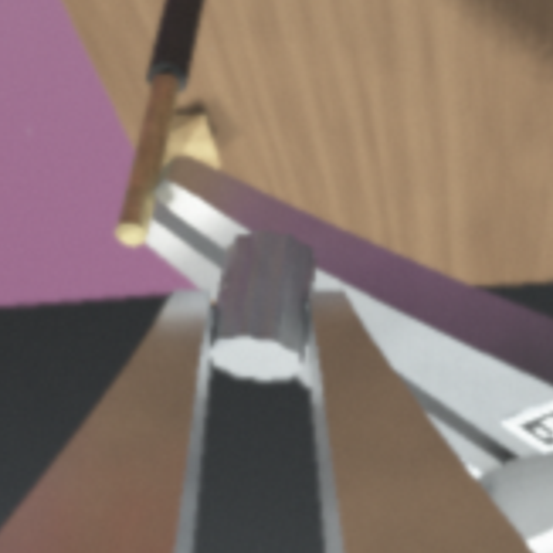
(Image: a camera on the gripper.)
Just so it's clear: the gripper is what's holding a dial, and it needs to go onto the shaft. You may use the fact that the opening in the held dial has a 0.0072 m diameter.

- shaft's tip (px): (130, 238)
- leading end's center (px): (271, 255)
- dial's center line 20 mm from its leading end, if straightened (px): (262, 338)
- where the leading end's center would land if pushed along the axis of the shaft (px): (274, 229)
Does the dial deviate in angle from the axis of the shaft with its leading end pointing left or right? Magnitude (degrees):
right, 2 degrees
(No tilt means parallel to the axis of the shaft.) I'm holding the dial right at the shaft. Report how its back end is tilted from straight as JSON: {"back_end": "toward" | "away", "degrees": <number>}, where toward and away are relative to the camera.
{"back_end": "away", "degrees": 7}
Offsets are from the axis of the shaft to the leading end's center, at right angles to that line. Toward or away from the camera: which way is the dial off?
Toward the camera
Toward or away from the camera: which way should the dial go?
Away from the camera
